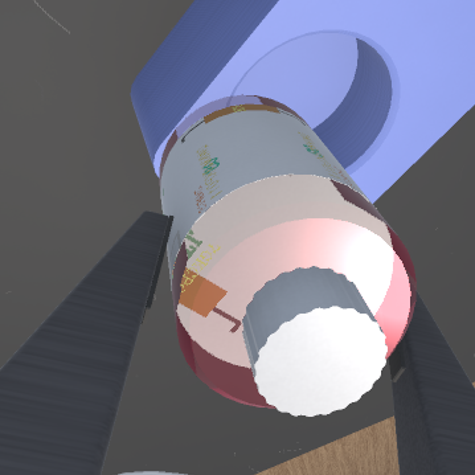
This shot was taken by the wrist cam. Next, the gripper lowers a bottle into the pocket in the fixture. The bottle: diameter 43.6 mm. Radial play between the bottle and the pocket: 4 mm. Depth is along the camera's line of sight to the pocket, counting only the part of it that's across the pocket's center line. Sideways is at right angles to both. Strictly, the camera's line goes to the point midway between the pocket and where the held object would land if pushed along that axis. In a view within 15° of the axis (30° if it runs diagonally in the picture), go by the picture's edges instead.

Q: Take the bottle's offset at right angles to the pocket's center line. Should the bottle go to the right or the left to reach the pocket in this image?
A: The right
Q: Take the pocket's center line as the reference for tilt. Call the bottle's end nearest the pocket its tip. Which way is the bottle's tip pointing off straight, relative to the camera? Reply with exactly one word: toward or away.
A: away
